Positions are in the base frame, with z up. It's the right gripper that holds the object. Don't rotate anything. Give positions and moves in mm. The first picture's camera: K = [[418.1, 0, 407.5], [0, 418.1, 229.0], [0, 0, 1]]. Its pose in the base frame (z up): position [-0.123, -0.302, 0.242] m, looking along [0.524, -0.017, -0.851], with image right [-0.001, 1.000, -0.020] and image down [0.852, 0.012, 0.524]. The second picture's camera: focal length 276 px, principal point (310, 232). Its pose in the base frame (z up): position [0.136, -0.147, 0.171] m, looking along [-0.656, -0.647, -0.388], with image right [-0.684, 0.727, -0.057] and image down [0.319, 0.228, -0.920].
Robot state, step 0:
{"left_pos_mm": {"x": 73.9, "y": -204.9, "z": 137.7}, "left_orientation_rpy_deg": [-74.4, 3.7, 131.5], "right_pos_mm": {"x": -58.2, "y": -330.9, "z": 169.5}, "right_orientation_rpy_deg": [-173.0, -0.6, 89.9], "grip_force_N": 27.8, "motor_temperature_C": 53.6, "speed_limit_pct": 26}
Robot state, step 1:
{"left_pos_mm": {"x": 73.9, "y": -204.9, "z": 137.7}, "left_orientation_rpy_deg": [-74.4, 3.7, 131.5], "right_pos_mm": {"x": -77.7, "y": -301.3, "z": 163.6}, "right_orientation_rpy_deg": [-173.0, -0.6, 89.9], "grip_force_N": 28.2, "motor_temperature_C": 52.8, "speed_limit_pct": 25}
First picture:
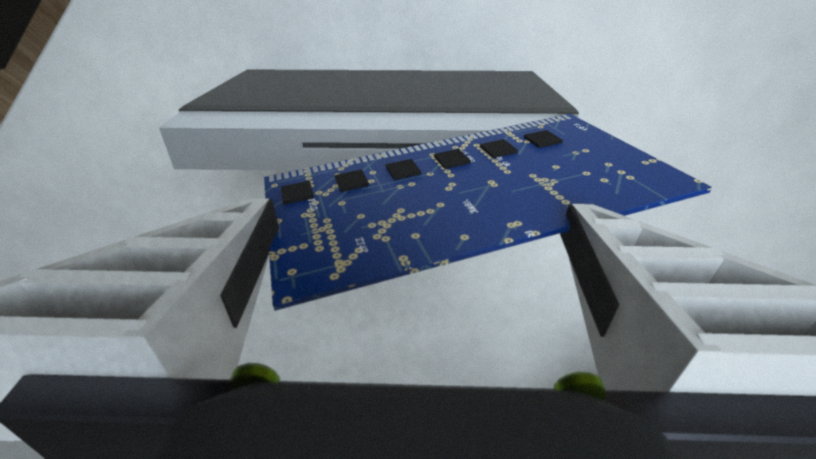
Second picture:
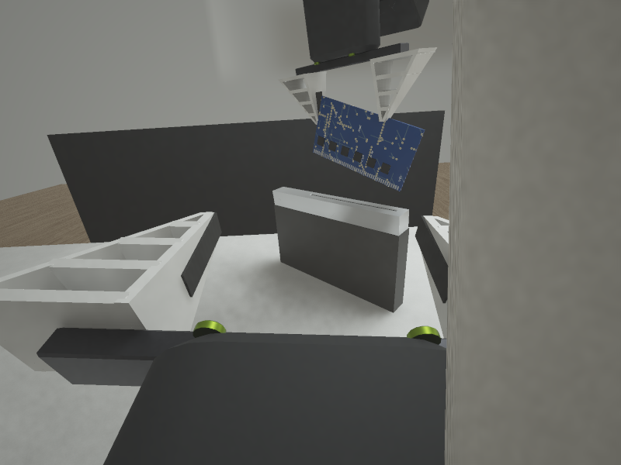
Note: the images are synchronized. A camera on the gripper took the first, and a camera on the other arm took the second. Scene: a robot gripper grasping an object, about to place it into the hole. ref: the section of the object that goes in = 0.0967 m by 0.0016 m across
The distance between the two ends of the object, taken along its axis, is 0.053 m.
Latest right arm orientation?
[-173.0, -0.6, 89.9]
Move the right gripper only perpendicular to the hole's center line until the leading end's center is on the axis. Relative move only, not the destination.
{"x": 12.7, "y": 2.5, "z": -0.9}
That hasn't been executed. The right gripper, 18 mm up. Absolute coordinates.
{"x": -77.7, "y": -301.3, "z": 181.6}
